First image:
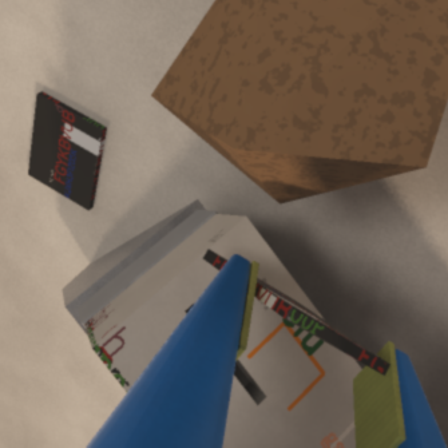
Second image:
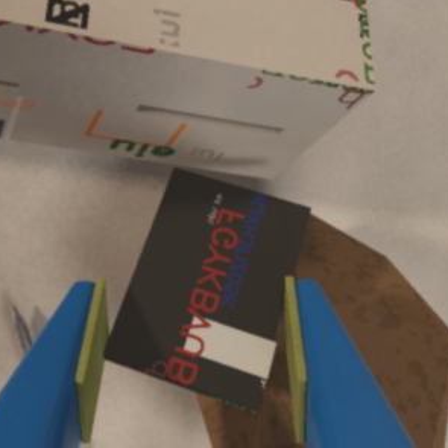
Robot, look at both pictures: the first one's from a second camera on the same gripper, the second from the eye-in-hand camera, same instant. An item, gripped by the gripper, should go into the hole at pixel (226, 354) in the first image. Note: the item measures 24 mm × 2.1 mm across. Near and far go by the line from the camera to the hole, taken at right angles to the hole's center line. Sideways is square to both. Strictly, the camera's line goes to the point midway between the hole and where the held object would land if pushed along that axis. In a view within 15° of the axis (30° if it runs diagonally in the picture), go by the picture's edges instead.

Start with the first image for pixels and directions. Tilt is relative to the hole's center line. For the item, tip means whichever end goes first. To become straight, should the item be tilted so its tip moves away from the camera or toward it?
It should be tilted so its tip moves away from the camera.
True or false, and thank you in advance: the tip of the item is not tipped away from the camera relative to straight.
True
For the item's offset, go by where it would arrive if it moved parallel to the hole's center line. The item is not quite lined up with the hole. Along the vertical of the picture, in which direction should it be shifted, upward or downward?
Downward
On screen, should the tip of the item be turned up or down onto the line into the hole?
down
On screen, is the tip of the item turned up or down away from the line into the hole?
up
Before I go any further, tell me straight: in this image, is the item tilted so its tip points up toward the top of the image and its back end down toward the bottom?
Yes
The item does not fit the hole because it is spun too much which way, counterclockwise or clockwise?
counterclockwise
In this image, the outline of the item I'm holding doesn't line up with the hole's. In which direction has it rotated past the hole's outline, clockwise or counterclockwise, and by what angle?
Counterclockwise, 21°.
